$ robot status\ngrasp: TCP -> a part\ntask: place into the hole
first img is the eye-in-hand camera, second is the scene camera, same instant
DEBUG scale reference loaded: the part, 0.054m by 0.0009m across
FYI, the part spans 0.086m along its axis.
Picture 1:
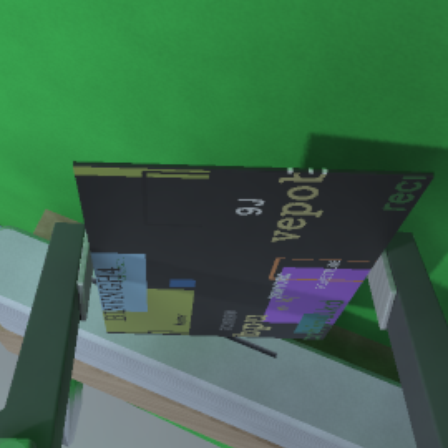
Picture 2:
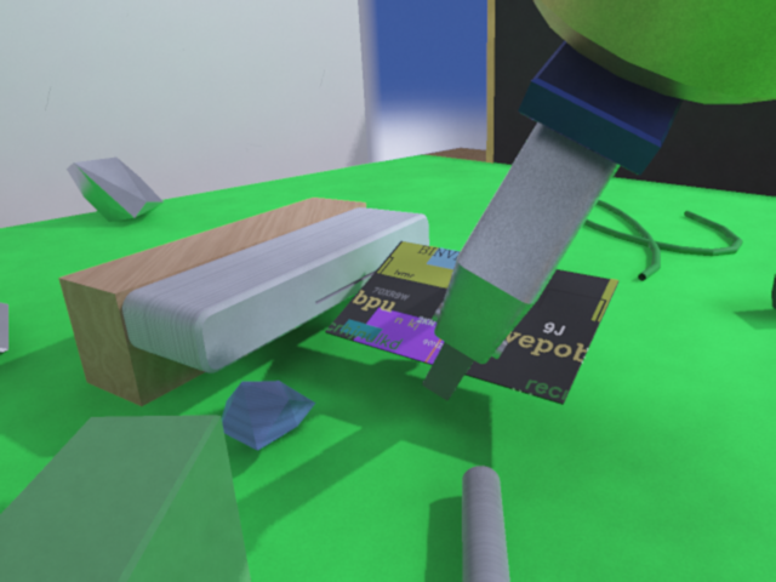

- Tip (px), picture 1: [214, 334]
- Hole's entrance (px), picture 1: [180, 316]
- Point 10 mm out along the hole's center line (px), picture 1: [181, 305]
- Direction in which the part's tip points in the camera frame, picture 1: [-0.01, 0.33, 0.94]
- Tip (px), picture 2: [365, 283]
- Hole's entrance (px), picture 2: [359, 280]
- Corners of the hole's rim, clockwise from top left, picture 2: [316, 300], [394, 260], [394, 263], [317, 304]
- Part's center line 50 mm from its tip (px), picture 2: [485, 312]
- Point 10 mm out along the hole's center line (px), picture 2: [379, 284]
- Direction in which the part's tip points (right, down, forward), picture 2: [-0.83, -0.20, 0.52]
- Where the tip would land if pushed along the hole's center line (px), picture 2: [342, 279]
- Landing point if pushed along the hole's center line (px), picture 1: [212, 345]
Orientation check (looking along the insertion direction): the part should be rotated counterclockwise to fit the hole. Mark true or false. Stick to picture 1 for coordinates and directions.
False
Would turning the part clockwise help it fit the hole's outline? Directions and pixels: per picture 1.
Yes.
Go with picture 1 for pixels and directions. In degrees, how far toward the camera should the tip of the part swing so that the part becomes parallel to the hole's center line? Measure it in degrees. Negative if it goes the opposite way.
-2
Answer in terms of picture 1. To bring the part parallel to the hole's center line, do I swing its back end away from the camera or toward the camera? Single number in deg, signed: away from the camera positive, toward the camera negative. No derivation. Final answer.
-2
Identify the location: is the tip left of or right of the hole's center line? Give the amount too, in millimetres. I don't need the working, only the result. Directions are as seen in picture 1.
Right, 9 mm
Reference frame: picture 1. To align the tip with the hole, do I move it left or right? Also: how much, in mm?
Left, 9 mm
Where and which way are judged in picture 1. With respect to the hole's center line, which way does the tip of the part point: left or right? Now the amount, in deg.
Left, 1 deg
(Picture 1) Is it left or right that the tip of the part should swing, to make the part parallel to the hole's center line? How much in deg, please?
Right, 1 deg
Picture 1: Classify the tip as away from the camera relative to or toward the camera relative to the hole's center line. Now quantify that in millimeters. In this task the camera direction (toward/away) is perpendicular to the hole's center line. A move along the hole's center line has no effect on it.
Toward, 7 mm
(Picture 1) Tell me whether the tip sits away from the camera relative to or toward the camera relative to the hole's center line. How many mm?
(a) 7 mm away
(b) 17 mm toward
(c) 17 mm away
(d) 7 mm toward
d
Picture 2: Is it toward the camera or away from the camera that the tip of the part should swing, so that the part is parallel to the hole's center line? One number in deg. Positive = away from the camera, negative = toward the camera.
1
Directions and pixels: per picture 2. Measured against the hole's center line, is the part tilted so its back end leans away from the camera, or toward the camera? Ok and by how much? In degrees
Away, 1 deg
